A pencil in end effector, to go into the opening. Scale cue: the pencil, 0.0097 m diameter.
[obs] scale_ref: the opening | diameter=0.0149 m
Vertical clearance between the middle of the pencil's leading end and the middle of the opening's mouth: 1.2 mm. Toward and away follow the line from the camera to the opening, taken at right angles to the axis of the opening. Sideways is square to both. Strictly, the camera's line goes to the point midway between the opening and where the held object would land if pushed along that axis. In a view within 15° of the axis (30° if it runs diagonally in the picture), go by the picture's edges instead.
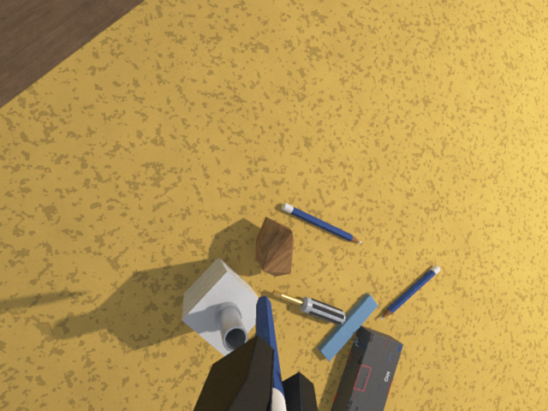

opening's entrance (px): (235, 339)
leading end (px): (263, 294)
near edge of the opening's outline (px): (230, 330)
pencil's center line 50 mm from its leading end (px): (264, 322)
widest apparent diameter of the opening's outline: 23 px
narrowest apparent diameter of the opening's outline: 19 px
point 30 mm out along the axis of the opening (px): (243, 363)
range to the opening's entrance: 21.0 cm
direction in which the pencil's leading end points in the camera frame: [-0.05, 0.07, 1.00]
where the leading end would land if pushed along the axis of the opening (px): (262, 294)

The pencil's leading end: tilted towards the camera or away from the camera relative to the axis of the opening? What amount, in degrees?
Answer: away, 9 degrees

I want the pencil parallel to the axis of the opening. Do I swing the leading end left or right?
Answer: left

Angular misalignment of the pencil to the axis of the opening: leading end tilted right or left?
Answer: right

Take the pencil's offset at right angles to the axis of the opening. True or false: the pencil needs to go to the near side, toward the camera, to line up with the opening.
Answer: False
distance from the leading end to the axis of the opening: 35.5 mm
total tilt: 15 degrees
